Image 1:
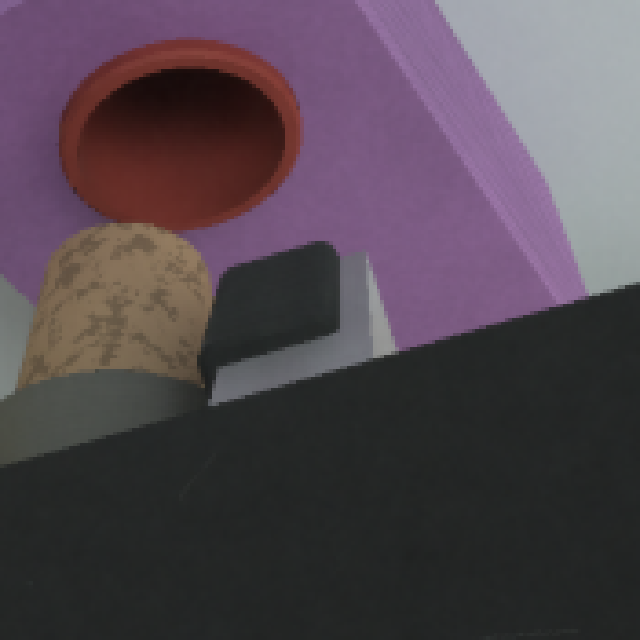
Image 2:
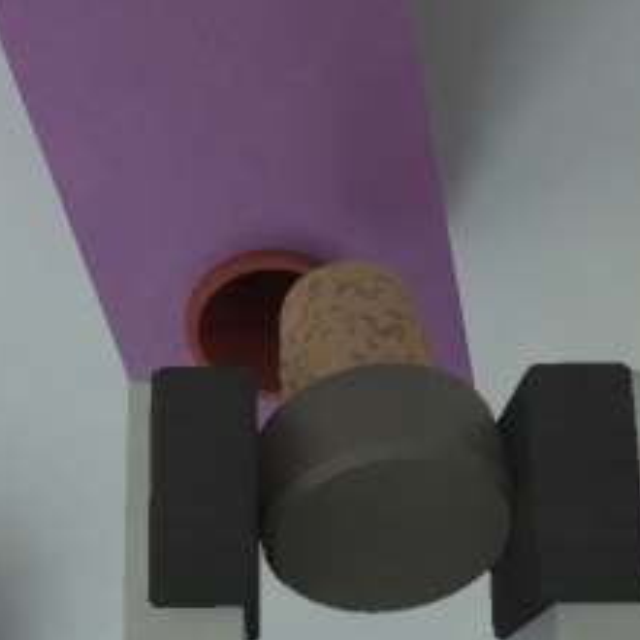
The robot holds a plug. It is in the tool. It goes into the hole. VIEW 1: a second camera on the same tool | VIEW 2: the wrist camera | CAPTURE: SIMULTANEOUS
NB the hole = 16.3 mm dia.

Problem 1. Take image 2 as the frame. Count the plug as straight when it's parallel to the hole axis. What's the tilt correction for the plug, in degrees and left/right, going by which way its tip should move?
4.6° right
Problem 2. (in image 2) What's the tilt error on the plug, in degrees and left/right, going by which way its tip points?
4.6° left
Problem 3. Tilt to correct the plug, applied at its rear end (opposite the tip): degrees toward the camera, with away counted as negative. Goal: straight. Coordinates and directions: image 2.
5.9°
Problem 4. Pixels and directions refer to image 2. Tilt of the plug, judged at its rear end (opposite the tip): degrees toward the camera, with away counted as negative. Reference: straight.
-5.9°
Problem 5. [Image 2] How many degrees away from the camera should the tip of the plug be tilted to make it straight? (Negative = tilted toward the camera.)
5.9°
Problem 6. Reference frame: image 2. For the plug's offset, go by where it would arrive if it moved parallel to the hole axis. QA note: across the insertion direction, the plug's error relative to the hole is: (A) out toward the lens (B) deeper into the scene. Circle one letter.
A
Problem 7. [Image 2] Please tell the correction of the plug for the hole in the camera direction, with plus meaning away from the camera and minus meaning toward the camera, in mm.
+6.3 mm
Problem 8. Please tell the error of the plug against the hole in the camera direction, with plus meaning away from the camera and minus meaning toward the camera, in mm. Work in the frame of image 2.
-6.3 mm
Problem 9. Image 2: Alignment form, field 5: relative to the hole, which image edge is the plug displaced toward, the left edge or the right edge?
Right edge
